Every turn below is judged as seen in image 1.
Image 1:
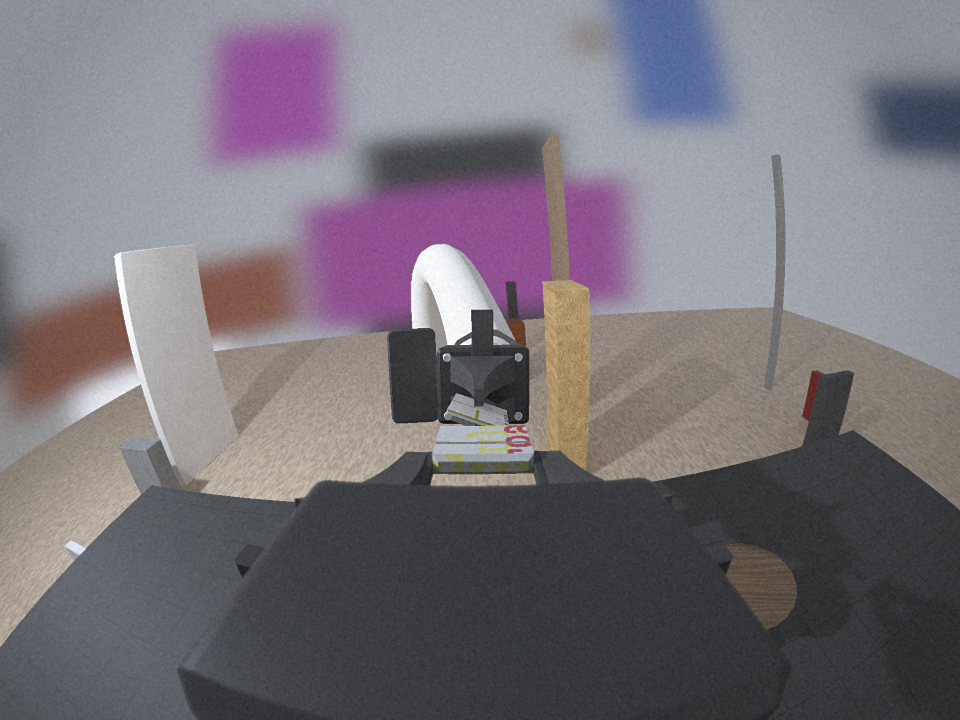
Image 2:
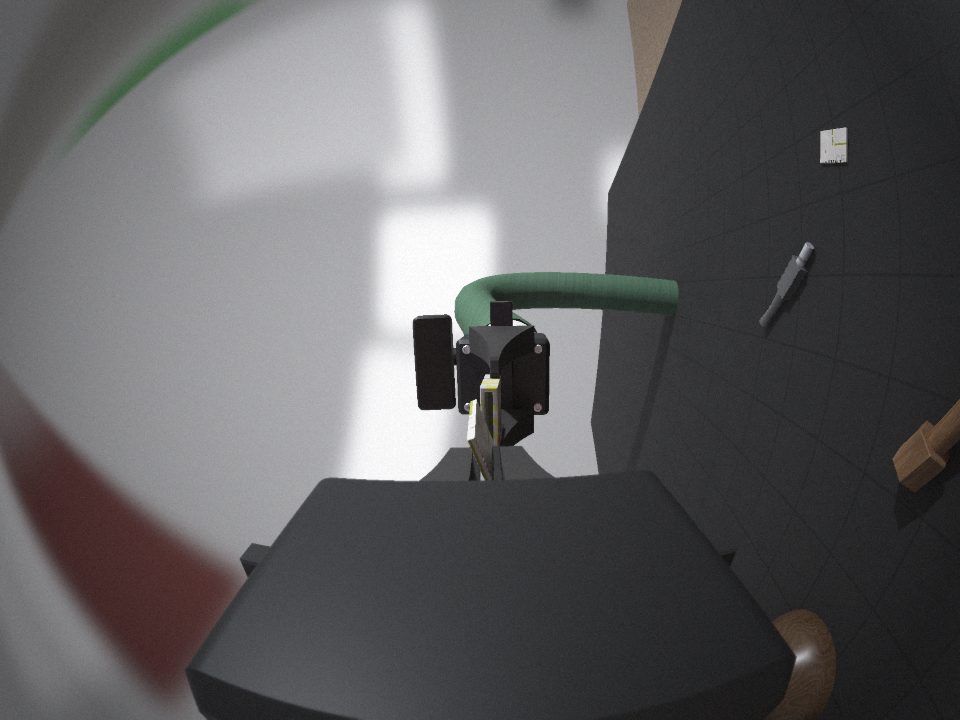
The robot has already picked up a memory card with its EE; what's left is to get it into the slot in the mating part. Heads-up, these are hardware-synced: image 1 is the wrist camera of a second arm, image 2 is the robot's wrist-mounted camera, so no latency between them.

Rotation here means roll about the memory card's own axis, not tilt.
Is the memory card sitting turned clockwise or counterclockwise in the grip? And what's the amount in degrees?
19° clockwise

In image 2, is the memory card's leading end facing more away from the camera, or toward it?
away
